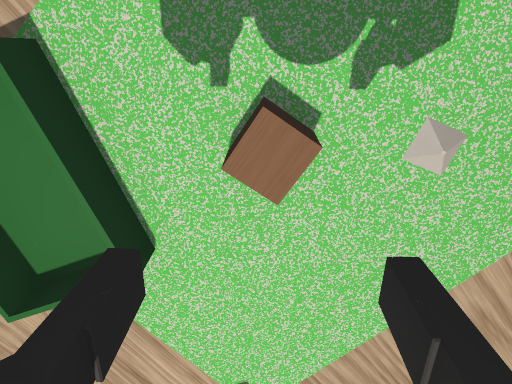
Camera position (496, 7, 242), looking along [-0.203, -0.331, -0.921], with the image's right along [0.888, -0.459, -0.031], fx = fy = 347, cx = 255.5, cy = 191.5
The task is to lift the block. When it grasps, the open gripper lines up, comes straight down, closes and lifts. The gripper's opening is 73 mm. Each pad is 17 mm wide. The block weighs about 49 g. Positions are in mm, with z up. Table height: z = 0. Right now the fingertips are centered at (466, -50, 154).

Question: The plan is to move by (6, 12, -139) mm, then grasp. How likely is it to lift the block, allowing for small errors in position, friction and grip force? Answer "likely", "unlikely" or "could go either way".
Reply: likely

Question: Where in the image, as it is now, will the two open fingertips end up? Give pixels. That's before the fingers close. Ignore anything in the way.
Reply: (209, 128) and (320, 131)

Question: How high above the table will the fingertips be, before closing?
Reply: 15 mm

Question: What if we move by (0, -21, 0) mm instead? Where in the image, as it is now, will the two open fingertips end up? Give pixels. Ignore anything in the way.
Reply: (178, 319) and (403, 327)

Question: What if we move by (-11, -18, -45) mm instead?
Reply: (177, 252) and (340, 257)
